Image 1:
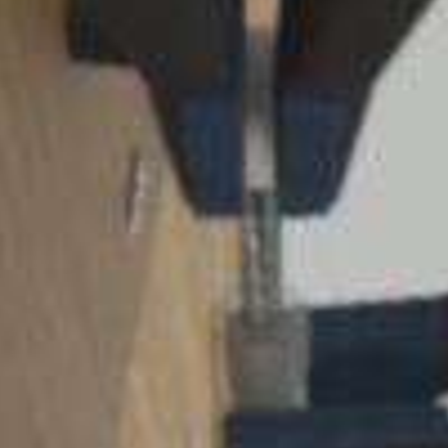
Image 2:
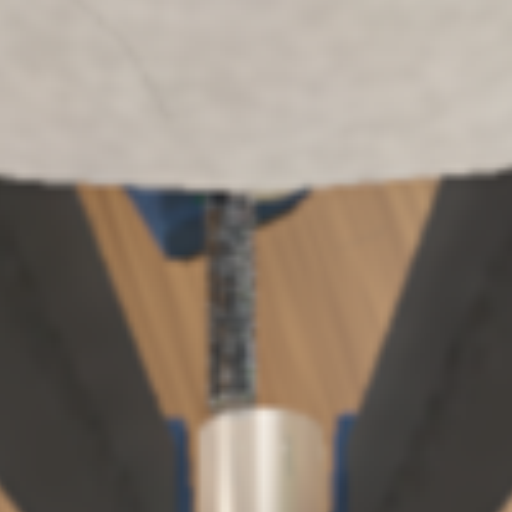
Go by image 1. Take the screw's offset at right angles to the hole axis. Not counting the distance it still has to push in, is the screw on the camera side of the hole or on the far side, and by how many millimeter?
On the camera side, 2.8 mm.

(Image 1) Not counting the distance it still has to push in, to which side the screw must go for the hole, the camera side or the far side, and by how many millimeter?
To the far side, 2.8 mm.
